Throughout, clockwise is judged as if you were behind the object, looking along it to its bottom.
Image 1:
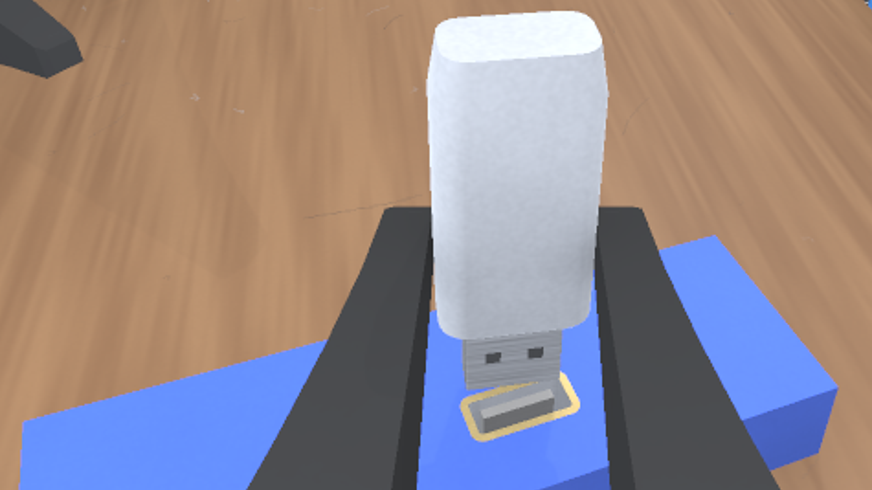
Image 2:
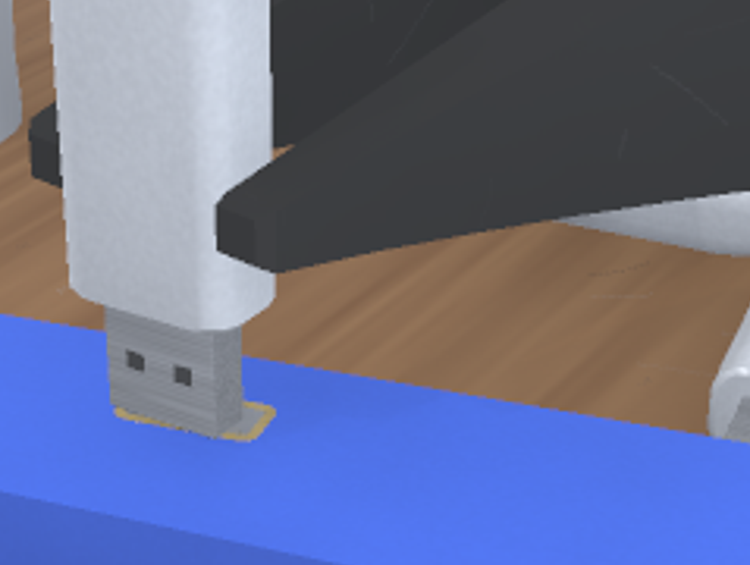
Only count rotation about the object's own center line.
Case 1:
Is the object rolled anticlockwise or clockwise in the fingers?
Anticlockwise
